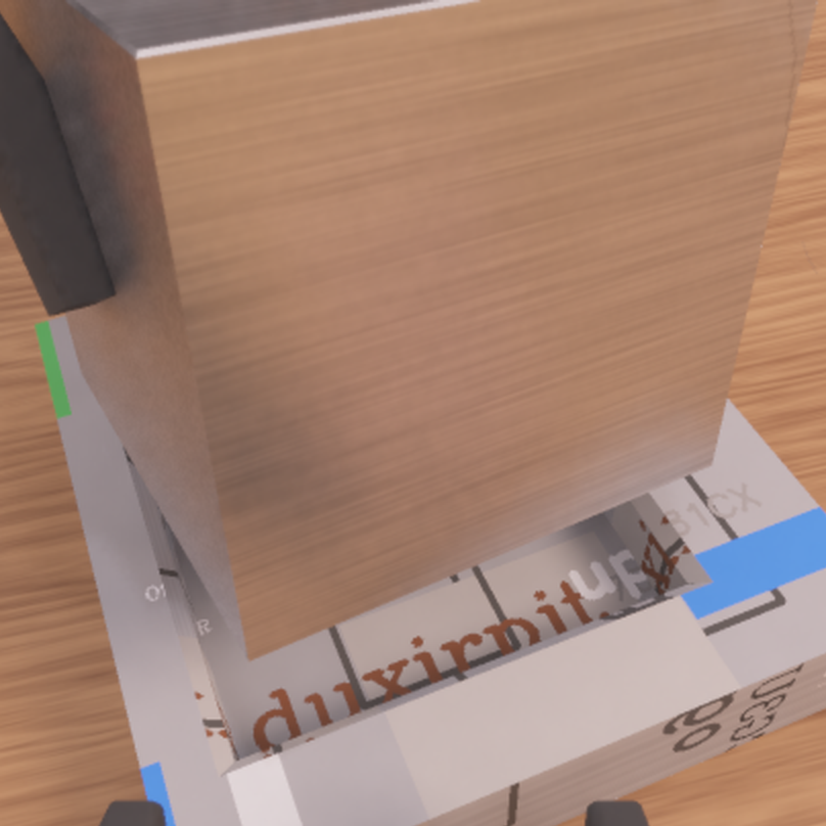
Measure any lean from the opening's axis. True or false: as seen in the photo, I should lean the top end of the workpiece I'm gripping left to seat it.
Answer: True
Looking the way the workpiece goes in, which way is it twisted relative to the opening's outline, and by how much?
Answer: Counterclockwise, 8.3°
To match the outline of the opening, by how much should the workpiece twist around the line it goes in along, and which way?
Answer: Clockwise, 8.3°.
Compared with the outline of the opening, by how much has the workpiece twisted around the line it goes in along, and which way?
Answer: Anticlockwise, 8.3°.
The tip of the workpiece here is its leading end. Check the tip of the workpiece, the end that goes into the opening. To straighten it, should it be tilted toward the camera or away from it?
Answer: Away from it
